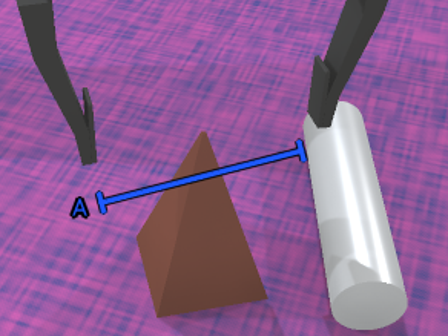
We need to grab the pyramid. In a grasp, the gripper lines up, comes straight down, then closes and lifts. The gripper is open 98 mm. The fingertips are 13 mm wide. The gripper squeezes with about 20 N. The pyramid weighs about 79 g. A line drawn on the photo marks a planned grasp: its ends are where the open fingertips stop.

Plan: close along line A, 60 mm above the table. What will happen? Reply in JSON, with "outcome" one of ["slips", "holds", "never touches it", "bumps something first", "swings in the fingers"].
{"outcome": "holds"}
